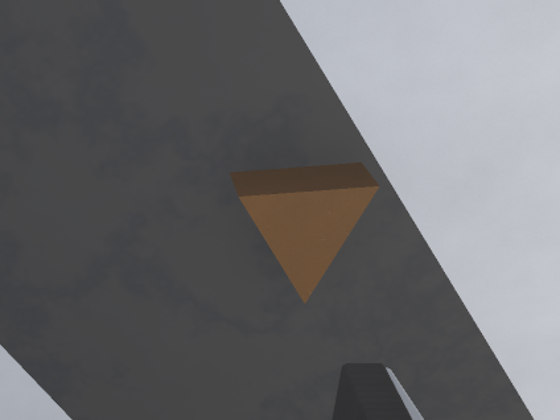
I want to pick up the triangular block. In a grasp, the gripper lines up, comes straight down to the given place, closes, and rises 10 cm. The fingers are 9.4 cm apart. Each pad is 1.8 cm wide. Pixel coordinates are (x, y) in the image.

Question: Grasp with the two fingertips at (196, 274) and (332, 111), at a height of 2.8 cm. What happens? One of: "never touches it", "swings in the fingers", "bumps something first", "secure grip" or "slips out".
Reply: never touches it
